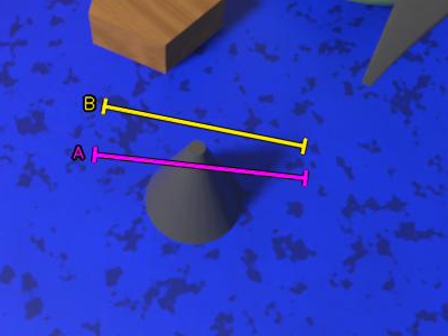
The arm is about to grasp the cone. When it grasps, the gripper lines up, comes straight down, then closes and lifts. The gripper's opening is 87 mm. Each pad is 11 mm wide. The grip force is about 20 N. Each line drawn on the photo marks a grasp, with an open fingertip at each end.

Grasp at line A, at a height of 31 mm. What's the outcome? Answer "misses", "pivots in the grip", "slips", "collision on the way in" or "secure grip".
secure grip
